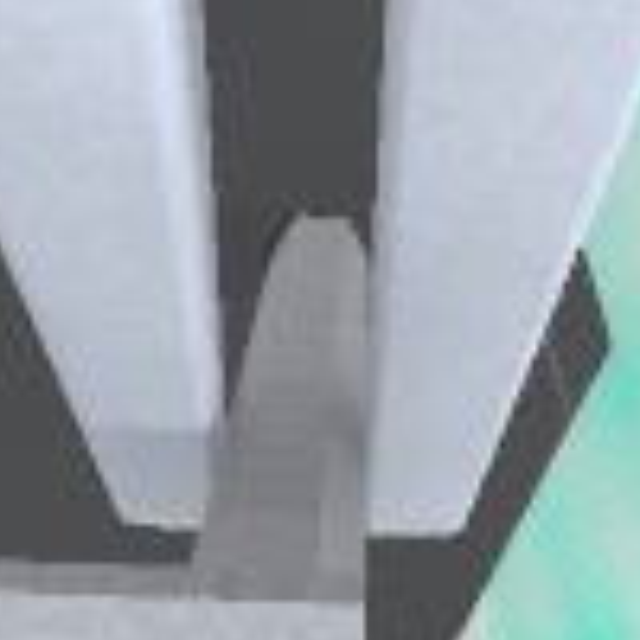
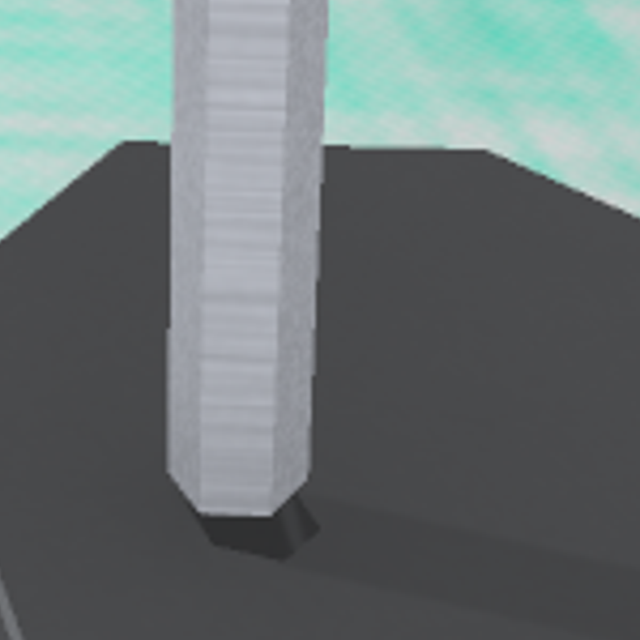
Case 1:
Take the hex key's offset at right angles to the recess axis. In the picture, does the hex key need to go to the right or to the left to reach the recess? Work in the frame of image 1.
It needs to go to the left.

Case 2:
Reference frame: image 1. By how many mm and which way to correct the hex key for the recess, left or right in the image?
1.2 mm left

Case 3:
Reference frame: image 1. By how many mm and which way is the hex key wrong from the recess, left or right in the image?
1.2 mm right

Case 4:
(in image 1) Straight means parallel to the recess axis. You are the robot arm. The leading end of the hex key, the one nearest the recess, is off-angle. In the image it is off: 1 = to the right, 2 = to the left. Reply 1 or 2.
2

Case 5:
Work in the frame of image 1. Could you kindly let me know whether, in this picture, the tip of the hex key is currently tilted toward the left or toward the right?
The tip is tilted toward the left.

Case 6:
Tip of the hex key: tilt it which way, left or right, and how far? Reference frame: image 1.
12° to the right
